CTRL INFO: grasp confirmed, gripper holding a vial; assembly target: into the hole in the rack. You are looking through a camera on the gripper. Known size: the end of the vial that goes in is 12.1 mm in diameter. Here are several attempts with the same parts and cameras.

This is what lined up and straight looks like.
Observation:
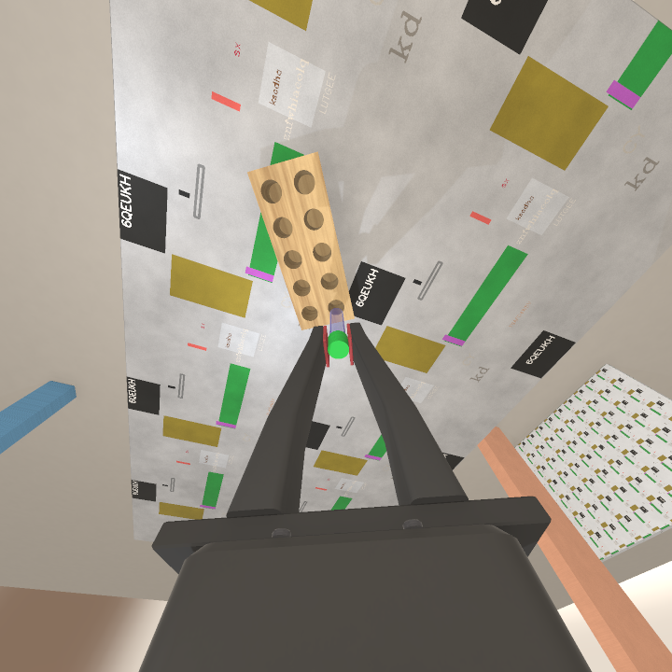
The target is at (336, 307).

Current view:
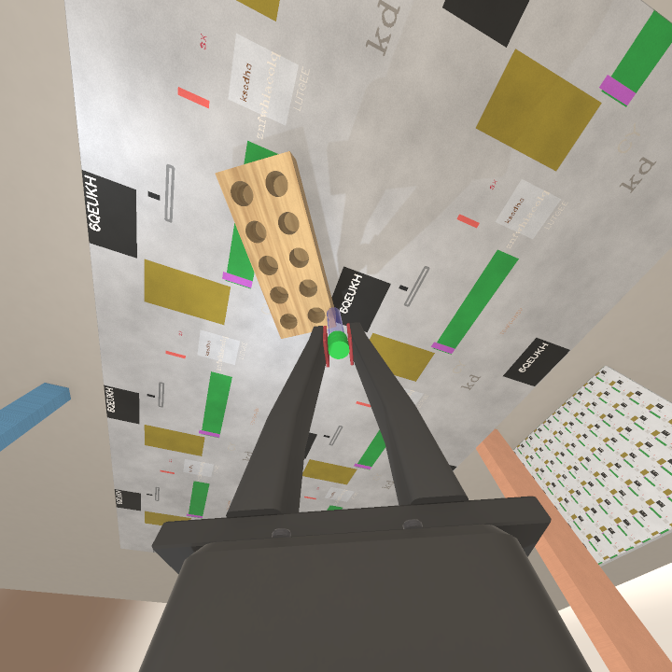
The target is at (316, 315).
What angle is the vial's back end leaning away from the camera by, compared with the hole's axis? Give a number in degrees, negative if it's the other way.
1
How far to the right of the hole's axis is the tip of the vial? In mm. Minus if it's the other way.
15
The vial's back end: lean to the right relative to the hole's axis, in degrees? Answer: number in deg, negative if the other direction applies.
3

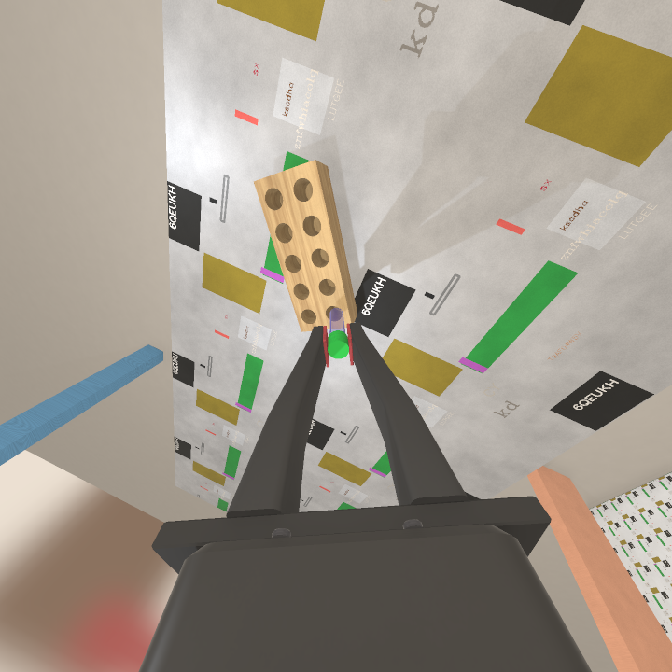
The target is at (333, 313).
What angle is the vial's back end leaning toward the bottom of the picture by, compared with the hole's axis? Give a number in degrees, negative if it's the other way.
0
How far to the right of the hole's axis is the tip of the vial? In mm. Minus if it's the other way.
5
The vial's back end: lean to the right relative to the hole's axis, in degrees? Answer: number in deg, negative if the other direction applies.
15

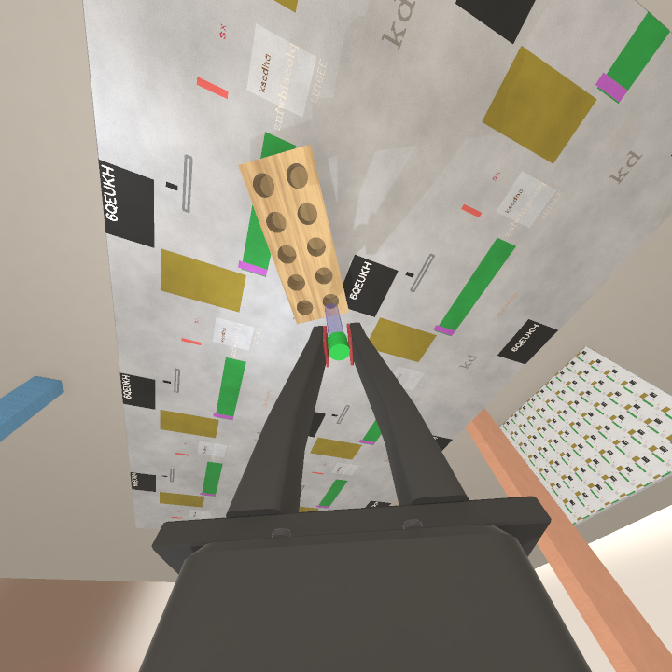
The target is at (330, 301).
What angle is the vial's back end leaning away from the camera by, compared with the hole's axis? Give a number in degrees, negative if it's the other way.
4
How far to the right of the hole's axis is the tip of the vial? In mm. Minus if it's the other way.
0
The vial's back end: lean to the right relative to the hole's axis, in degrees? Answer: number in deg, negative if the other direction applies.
2

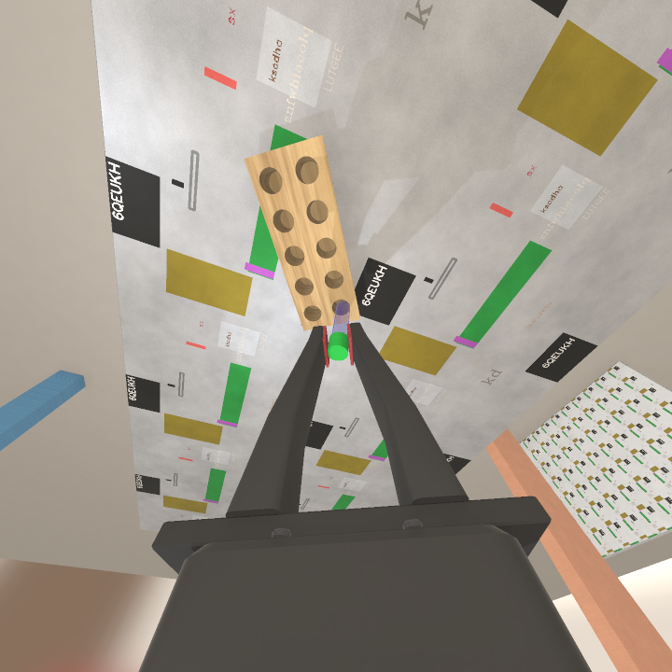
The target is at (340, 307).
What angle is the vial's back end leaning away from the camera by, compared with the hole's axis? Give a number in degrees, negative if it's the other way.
8
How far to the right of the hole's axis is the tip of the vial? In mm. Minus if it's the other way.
2
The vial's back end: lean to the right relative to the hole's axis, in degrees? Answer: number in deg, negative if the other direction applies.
-6

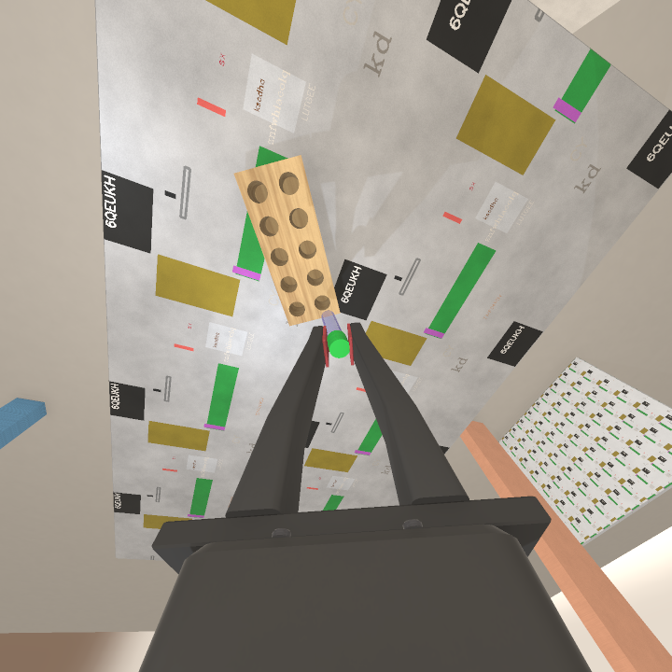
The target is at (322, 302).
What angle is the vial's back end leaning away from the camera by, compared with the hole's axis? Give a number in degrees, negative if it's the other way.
-1
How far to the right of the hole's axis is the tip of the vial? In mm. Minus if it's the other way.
4
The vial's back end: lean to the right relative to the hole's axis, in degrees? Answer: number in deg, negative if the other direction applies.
5

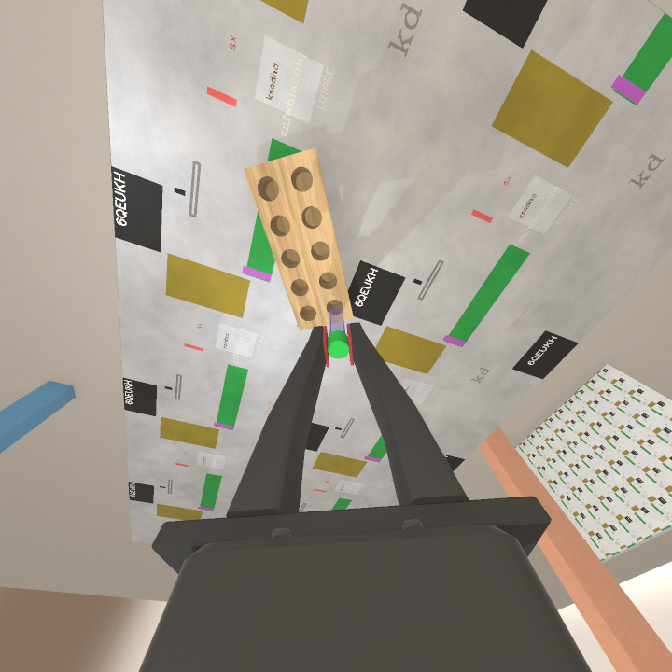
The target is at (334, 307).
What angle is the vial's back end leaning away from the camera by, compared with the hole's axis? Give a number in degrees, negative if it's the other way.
0
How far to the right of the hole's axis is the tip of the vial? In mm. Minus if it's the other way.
1
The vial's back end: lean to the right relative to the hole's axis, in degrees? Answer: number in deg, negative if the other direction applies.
0

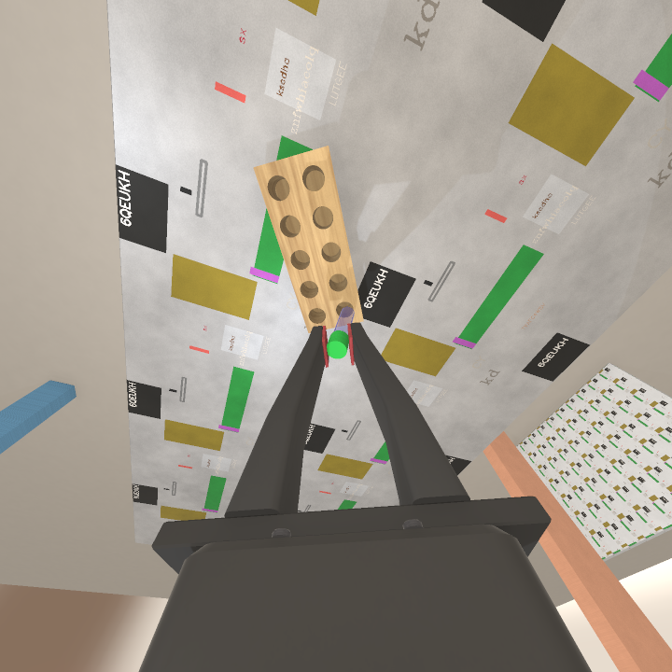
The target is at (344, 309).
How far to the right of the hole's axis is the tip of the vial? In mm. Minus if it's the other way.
2
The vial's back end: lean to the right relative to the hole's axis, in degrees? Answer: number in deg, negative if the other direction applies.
-11
